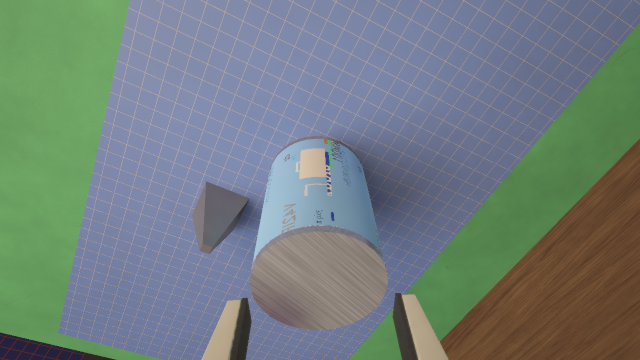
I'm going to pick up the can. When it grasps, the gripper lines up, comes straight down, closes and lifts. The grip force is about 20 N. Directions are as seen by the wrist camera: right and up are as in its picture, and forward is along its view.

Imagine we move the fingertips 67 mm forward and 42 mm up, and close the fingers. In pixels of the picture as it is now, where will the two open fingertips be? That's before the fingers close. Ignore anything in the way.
[272, 195] and [371, 192]

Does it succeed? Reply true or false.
false

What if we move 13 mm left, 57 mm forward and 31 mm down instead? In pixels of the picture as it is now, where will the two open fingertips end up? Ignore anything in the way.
[244, 330] and [348, 327]

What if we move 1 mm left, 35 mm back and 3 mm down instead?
[224, 359] and [412, 353]

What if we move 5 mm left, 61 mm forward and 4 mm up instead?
[261, 263] and [363, 260]

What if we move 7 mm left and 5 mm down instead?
[231, 320] and [375, 316]

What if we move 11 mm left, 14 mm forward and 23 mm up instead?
[229, 244] and [361, 240]

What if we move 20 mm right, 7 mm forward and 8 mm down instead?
[301, 323] and [438, 318]
